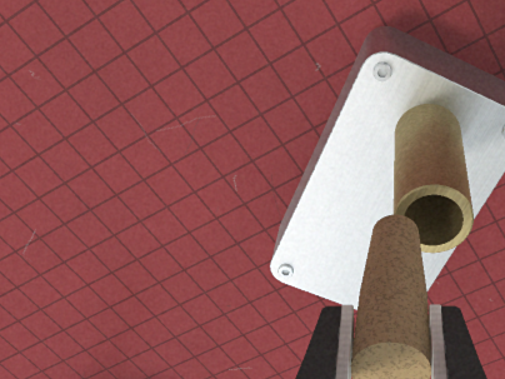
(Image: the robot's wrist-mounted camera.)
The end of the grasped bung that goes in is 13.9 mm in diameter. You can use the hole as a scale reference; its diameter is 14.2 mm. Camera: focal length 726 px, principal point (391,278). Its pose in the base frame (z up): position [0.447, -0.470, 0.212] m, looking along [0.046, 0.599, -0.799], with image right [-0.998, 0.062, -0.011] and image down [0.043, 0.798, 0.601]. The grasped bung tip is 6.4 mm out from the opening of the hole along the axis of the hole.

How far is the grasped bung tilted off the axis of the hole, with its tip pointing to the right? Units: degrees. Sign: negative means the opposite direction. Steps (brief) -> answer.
Tip at (395,233)
30 mm back along its center line: (392,323)
If it were straight, that would be at (394,319)
The difference has a component of 2.4 px to the left
At about 5.13 px/mm, that's 2.4 / 5.13 = 0.5 mm
Its back end leans asin(0.5 / 30) = 1° that way, so its tip points to the right
Final answer: 1
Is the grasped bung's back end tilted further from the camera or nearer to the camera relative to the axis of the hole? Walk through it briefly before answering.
If it were straight, the grasped bung would be seen about 33° from end-on
It's seen about 36° from end-on
Its back end leans 36 - 33 = 3° further from the camera, so its tip points nearer to the camera
Final answer: Further
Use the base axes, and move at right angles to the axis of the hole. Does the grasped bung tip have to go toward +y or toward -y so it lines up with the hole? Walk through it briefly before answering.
Move to the right ≈ 8.8 mm, along [-1.00, 0.02, 0.00]
Move further from the camera ≈ 0.9 mm, along [0.02, 1.00, 0.00]
y: 8.8 × 0.02 + 0.9 × 1.0 = 1.1 mm
Final answer: +y
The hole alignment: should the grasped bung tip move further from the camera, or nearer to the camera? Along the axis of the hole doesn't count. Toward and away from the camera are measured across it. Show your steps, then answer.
Tip at (395,233), hole at (433,220)
Gap along the axis ≈ 6.4 mm
Pushed straight in, it lands at (395,218)
Its miss has a component of 3.2 px nearer to the camera
Scale that way ≈ 3.62 px/mm
Offset = 3.2 / 3.62 = 0.9 mm
Final answer: Further
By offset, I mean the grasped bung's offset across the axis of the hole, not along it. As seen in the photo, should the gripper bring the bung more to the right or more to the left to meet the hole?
It should bring it more to the right.
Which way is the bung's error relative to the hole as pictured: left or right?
Left
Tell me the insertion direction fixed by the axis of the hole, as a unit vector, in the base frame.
[0.00, 0.00, -1.00]
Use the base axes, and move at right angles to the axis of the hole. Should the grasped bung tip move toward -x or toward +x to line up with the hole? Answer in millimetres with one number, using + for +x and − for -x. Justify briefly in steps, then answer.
Move to the right ≈ 8.8 mm, along [-1.00, 0.02, 0.00]
Move further from the camera ≈ 0.9 mm, along [0.02, 1.00, 0.00]
x: 8.8 × -1.0 + 0.9 × 0.02 = -8.8 mm
Final answer: -8.8
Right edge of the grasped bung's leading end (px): (418,233)
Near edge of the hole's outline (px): (433,194)
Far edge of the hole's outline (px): (433,245)
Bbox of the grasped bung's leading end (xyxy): [372, 214, 418, 252]
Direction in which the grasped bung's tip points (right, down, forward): [0.02, -0.63, 0.78]
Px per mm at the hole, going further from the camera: 3.6
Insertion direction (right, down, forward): [0.01, -0.60, 0.80]
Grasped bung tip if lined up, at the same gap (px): (434,236)
